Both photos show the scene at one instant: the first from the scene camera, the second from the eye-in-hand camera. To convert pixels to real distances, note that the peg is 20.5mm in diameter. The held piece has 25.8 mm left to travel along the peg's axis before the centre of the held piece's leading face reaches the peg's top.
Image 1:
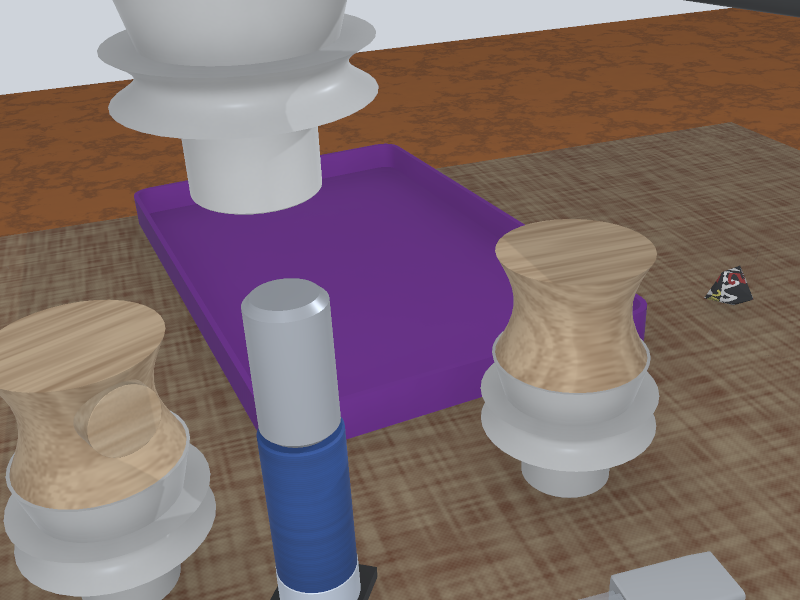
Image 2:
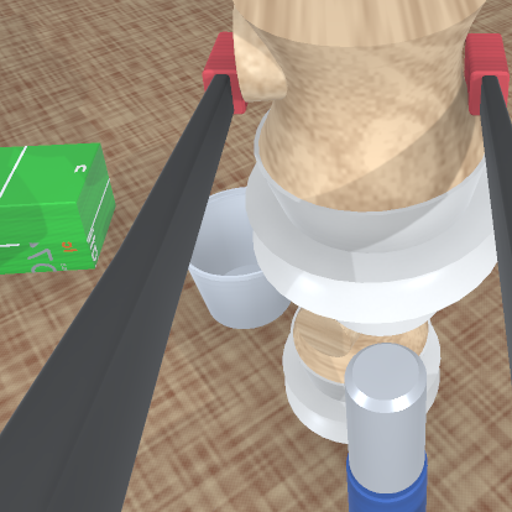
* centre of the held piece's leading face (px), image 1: x=256, y=187
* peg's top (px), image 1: x=284, y=294
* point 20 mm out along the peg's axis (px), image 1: x=274, y=213
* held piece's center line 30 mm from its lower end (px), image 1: x=240, y=50
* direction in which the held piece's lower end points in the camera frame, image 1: [0.03, 0.86, 0.50]
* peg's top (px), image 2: x=385, y=371
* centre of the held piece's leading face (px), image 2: x=384, y=286
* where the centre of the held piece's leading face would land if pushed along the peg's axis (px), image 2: x=385, y=358
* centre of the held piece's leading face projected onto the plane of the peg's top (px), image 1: x=270, y=292
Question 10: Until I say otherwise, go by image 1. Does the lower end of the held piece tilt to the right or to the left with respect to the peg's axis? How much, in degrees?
left, 1°
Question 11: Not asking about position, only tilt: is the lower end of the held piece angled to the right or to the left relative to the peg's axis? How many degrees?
left, 1°
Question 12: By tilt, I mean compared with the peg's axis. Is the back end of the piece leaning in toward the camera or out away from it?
toward
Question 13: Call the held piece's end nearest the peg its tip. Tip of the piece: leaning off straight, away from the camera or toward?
Away
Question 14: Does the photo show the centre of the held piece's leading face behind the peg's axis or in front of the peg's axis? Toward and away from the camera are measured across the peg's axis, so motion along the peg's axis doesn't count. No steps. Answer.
behind
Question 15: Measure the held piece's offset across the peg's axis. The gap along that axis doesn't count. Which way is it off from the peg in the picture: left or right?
Left
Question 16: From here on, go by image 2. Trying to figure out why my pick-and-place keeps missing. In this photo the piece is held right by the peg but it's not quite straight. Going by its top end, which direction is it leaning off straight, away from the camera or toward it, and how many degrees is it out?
Toward the camera, 2°
